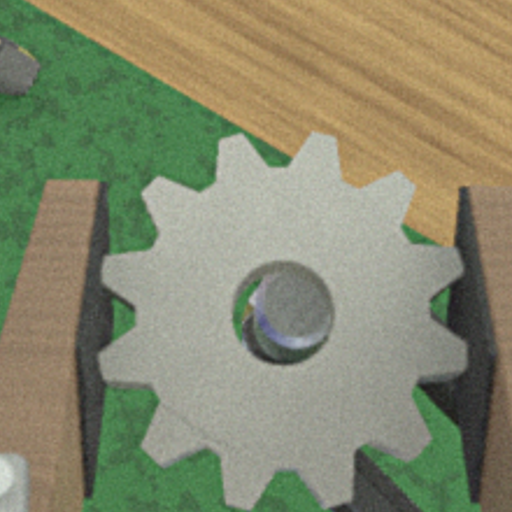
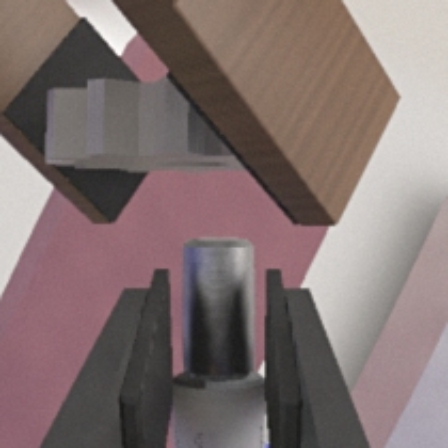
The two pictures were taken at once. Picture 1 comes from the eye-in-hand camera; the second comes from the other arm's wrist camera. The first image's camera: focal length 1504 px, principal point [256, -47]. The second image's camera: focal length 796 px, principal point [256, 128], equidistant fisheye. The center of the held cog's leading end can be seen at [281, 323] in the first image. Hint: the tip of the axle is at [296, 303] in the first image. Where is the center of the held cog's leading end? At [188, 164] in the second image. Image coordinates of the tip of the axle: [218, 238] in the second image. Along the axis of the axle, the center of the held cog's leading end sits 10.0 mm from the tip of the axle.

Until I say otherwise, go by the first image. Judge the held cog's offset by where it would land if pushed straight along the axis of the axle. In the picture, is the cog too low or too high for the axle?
It's too low in the picture.
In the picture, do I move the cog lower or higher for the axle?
Move it higher in the picture.
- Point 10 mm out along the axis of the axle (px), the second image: [217, 165]
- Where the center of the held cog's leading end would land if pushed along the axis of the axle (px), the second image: [188, 239]
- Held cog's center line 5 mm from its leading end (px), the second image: [188, 127]
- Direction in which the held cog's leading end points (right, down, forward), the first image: [-0.01, 0.36, 0.93]
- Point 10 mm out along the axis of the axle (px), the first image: [299, 290]
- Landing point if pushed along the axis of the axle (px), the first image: [279, 335]
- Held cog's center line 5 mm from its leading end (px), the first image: [282, 317]
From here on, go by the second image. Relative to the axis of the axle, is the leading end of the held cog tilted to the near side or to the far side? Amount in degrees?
0°
